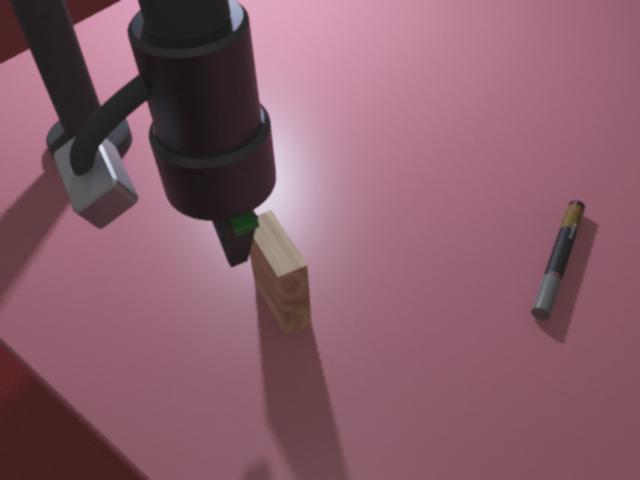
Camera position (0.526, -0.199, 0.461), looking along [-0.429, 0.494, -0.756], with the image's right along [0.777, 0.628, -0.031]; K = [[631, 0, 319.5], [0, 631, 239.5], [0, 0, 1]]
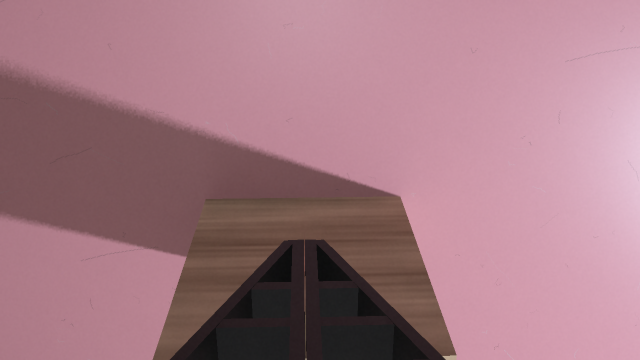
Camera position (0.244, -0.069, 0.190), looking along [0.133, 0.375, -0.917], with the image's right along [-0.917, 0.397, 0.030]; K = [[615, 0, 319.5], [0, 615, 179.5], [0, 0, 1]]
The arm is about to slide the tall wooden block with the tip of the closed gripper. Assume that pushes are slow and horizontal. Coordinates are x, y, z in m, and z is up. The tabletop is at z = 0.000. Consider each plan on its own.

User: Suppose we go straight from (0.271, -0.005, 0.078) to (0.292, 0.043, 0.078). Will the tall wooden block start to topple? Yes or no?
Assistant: Yes

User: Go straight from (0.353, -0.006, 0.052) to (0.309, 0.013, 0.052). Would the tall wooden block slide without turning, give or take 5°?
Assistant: Yes.

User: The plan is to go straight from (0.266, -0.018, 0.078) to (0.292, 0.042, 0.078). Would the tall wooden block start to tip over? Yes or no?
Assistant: Yes

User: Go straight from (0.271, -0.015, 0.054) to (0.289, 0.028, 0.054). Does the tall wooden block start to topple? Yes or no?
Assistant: Yes

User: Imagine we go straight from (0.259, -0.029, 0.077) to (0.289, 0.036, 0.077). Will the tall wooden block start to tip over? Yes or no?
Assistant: Yes
